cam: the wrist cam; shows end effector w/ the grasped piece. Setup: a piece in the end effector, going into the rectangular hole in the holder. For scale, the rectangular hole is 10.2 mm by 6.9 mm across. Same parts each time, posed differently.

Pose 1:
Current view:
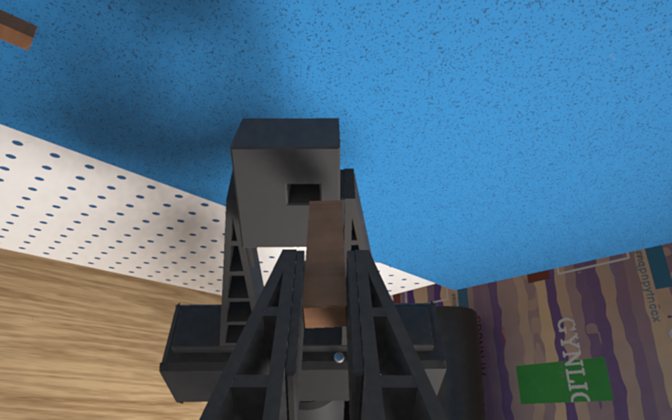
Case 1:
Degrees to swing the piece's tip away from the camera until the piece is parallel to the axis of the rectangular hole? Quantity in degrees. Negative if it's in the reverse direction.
0
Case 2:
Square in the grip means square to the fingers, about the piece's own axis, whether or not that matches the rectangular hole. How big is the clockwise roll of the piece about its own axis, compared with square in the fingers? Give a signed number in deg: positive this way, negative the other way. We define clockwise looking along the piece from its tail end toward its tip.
-3
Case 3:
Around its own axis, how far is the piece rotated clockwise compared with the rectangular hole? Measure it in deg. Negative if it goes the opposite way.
-2
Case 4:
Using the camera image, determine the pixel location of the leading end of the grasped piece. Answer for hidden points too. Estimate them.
x=326, y=209
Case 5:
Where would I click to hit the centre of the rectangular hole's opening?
x=303, y=194
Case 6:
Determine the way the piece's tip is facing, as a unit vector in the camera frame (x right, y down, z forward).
[-0.01, -0.51, 0.86]

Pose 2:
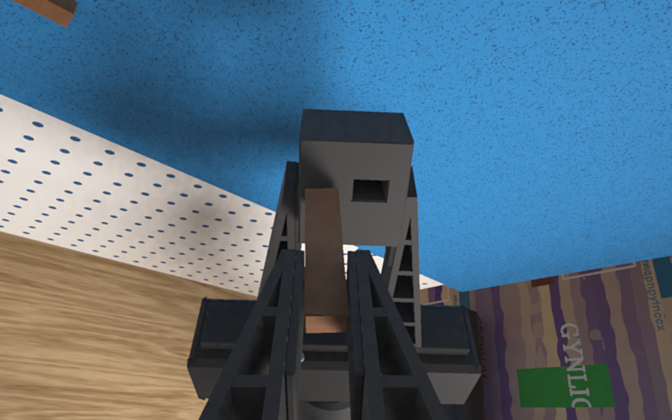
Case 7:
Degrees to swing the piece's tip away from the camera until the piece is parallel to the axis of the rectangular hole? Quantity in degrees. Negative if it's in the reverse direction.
8
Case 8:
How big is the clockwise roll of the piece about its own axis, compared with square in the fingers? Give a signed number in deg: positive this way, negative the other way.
0
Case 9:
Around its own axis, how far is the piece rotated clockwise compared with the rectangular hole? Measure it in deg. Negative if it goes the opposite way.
-2
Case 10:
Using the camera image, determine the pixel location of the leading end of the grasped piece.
x=321, y=196
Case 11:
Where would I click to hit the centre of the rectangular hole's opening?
x=369, y=190
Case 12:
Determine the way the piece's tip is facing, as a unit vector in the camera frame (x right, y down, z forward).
[-0.05, -0.63, 0.78]

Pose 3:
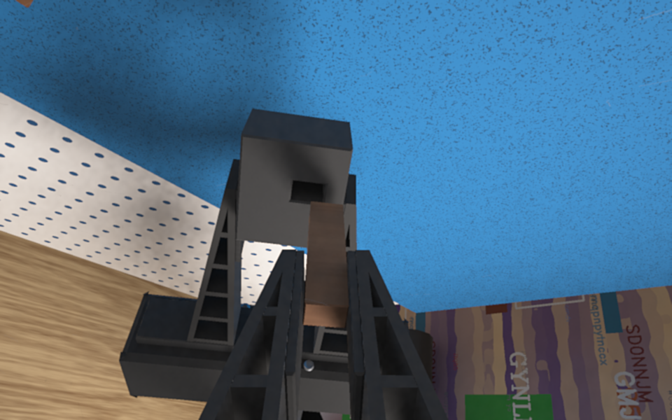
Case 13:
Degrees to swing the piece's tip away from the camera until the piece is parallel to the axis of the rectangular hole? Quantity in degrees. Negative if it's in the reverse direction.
0
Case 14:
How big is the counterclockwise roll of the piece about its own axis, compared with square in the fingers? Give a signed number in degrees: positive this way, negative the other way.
-6
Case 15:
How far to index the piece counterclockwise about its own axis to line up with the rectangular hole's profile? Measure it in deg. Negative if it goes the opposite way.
-2
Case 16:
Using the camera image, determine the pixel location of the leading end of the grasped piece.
x=325, y=211
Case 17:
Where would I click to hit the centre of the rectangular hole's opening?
x=307, y=192
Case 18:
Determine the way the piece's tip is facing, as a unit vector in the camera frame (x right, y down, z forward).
[-0.02, -0.49, 0.87]

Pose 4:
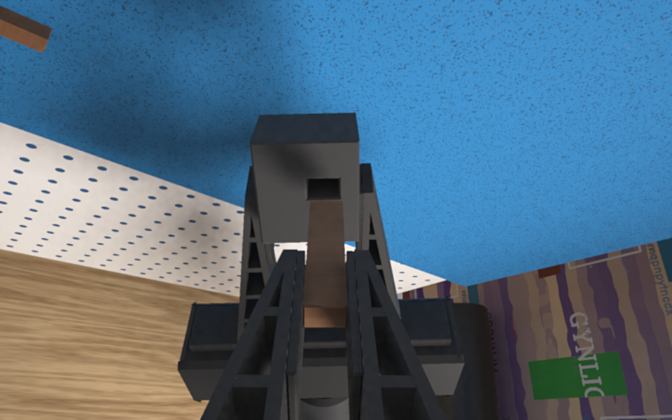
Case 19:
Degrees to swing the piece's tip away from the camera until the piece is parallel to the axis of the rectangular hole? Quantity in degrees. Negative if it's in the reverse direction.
0
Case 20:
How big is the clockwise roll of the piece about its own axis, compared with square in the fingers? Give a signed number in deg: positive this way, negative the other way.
0
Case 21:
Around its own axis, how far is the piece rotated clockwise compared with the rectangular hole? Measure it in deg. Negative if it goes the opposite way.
2
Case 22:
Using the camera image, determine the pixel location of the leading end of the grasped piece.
x=326, y=209
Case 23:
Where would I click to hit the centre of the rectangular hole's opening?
x=322, y=188
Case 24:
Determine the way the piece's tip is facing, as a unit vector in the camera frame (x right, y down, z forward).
[-0.01, -0.51, 0.86]

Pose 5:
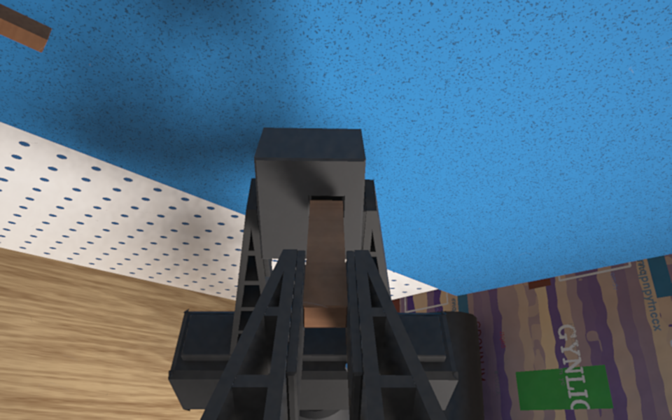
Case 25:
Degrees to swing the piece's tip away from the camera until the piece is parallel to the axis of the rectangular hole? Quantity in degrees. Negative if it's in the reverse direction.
0
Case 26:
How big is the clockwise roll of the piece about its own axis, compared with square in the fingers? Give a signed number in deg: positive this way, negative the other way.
0
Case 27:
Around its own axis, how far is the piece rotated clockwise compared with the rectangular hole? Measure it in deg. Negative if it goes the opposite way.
0
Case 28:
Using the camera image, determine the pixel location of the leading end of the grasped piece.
x=326, y=209
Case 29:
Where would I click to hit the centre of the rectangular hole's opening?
x=326, y=206
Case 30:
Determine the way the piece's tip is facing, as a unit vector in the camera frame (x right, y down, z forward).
[-0.01, -0.51, 0.86]

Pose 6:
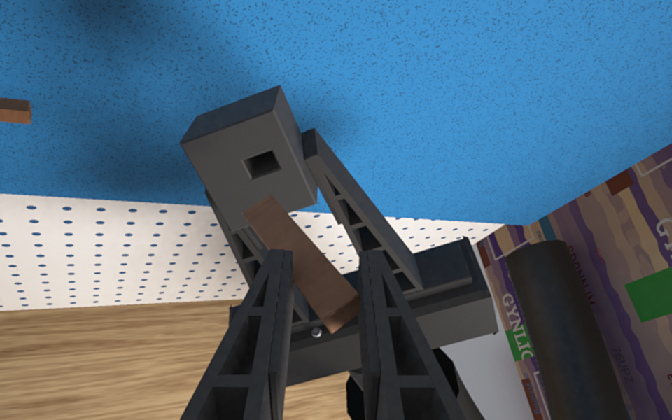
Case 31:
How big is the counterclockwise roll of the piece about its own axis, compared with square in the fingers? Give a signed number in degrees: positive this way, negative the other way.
21
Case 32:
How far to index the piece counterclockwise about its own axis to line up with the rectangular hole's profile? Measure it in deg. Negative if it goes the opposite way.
-1
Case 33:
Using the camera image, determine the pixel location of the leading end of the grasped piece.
x=260, y=209
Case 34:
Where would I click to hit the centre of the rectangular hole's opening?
x=261, y=164
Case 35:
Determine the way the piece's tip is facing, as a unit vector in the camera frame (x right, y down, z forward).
[-0.52, -0.50, 0.69]

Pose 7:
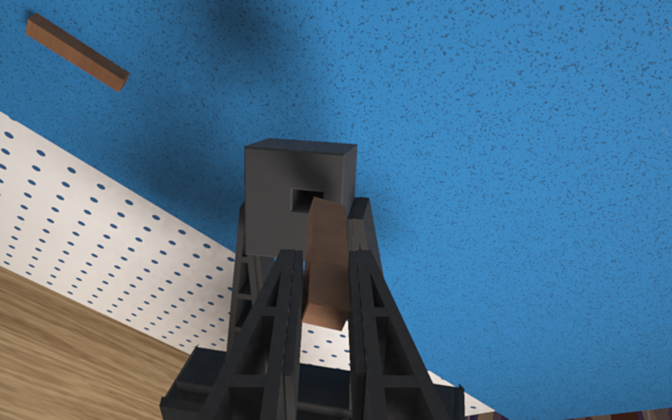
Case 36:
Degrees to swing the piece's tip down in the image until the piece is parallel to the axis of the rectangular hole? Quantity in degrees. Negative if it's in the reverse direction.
16
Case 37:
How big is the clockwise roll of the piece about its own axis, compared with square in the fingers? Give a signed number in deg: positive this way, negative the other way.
17
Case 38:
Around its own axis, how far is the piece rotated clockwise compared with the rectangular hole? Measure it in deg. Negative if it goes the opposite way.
17
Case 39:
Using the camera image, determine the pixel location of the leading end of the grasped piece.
x=326, y=209
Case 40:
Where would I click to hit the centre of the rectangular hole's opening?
x=307, y=201
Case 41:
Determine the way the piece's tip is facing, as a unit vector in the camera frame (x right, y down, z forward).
[-0.01, -0.51, 0.86]

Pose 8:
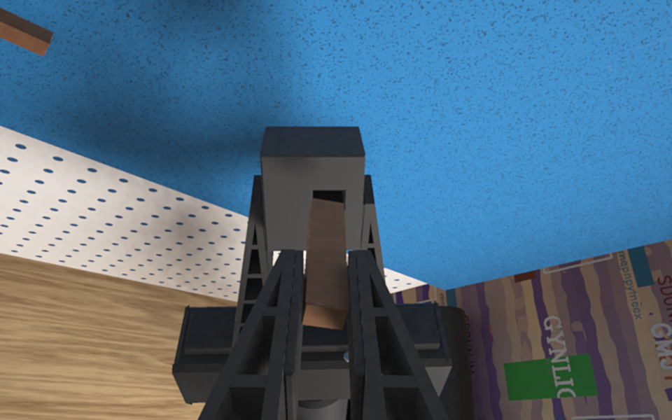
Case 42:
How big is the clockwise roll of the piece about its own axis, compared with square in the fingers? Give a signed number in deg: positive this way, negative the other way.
10
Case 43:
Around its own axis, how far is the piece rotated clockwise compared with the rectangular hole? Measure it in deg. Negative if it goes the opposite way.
10
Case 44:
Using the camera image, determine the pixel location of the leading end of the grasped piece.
x=326, y=209
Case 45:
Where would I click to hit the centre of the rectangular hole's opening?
x=328, y=200
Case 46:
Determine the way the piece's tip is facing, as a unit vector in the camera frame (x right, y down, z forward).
[-0.01, -0.51, 0.86]
